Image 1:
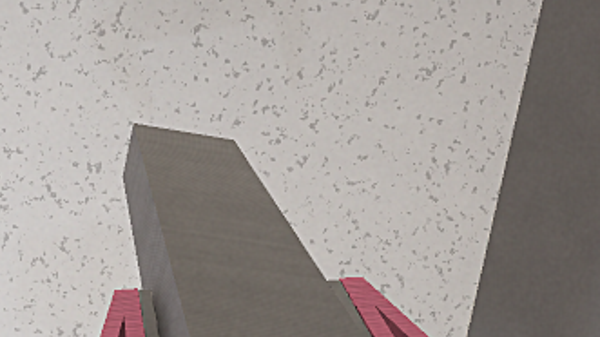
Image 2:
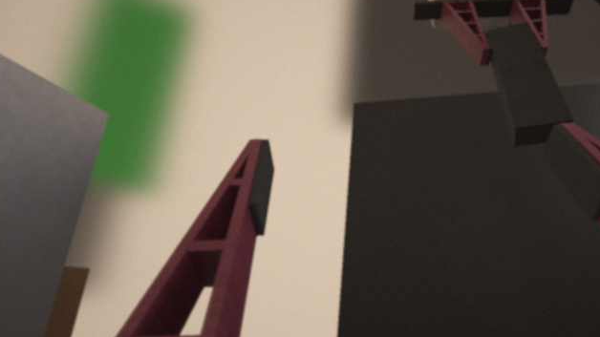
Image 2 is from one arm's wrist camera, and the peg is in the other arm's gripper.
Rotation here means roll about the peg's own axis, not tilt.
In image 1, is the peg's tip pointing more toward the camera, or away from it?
away
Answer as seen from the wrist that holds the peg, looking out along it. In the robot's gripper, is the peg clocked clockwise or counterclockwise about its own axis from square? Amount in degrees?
12 degrees clockwise
